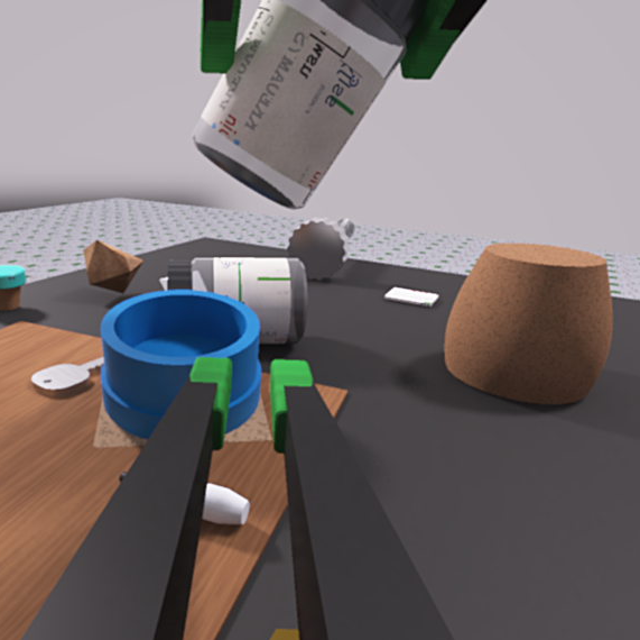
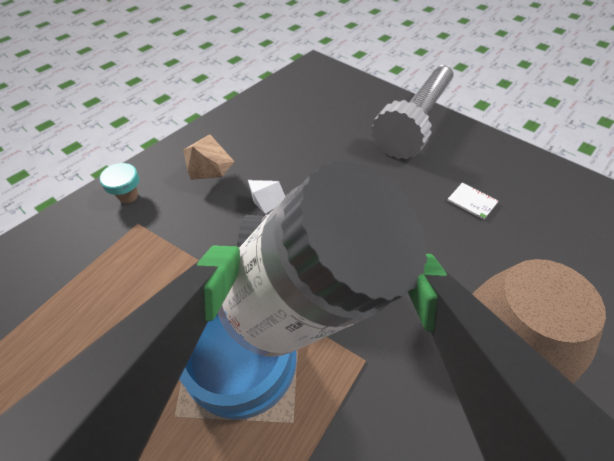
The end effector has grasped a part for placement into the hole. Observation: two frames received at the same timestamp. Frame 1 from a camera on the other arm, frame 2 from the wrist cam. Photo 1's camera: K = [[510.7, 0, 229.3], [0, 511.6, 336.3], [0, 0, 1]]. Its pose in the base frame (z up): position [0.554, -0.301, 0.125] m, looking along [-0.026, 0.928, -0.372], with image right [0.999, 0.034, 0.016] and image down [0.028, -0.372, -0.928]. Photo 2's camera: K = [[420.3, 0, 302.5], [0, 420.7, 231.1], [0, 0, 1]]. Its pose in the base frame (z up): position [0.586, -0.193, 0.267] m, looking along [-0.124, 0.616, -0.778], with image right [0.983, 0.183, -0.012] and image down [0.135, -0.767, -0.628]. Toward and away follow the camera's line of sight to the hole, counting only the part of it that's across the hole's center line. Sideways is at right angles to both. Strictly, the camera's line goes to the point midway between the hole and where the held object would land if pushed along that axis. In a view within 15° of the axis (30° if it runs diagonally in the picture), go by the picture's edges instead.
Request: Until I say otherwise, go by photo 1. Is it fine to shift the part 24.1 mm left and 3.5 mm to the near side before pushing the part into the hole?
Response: No. Tilt the part's tail end 29 degrees left, pivoting on its leading end. Then make that move, and guide it straight in.
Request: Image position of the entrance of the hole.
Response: [181, 322]
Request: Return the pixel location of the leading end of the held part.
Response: [246, 175]
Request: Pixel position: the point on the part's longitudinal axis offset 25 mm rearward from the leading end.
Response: [285, 110]
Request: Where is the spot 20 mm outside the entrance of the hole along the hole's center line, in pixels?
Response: [180, 276]
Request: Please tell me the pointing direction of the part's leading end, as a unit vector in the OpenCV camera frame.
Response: [-0.51, 0.76, 0.39]
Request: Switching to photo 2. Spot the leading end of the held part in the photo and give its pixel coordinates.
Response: [267, 300]
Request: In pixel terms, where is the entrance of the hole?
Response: [231, 342]
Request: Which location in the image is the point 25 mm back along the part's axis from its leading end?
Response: [294, 280]
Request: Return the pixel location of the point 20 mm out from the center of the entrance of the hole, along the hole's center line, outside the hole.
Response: [225, 330]
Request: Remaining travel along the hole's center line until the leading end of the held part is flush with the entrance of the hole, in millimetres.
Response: 57.9 mm
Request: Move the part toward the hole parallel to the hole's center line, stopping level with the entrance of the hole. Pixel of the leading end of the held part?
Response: [276, 341]
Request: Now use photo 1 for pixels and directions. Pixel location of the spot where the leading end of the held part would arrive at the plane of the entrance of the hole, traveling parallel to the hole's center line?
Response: [239, 319]
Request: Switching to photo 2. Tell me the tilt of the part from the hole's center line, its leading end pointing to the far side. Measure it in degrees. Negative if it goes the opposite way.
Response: 15
